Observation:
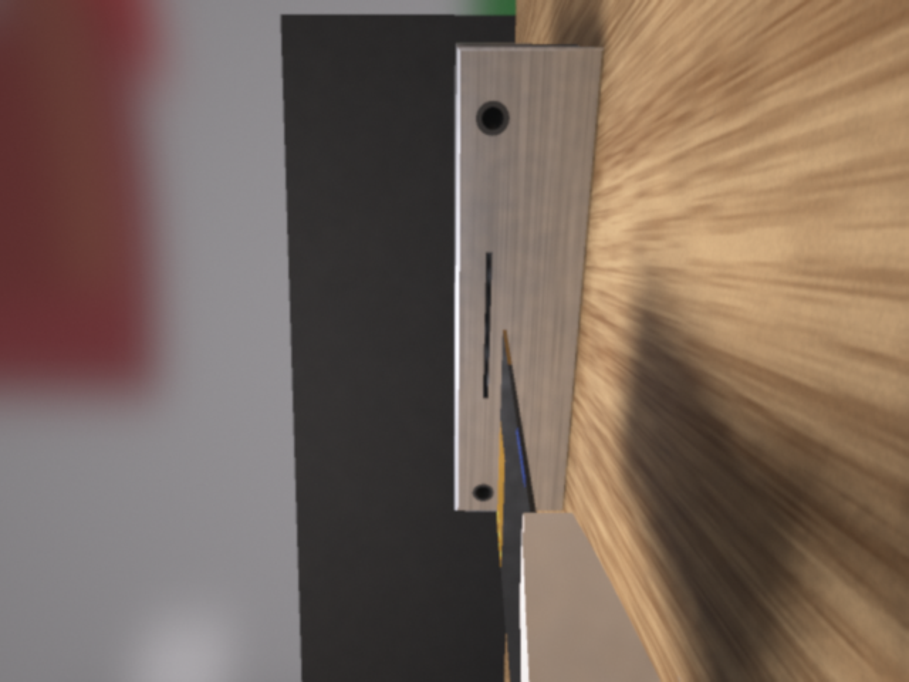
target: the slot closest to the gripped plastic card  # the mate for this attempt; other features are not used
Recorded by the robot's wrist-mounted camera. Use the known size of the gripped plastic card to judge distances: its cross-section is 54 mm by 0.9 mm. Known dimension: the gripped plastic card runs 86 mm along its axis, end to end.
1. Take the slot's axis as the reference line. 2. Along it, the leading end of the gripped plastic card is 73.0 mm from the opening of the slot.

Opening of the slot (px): (487, 329)
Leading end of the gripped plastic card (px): (501, 431)
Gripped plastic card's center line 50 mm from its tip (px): (518, 584)
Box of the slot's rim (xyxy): [482, 252, 492, 398]
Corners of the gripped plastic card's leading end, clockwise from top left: (502, 335), (506, 335), (500, 515), (497, 515)
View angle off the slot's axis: 23.5°
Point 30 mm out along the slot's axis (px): (491, 367)
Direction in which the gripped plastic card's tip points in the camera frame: [0.01, -0.41, 0.91]
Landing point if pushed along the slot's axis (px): (489, 317)
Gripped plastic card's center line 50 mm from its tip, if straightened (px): (518, 584)

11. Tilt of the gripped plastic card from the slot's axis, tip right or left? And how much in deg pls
0.0°

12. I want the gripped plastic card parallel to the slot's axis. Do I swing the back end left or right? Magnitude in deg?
0.0°

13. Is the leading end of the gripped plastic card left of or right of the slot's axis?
Right

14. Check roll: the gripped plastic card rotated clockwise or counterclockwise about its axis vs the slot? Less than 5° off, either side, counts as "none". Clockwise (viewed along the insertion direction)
none

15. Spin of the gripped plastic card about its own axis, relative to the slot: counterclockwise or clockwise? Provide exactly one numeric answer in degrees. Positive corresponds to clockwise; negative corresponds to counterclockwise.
-0.3

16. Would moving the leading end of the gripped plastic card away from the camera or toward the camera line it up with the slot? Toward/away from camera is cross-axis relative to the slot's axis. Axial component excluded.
Away

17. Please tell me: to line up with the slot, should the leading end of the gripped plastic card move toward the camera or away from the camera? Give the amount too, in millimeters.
Away, 4.3 mm
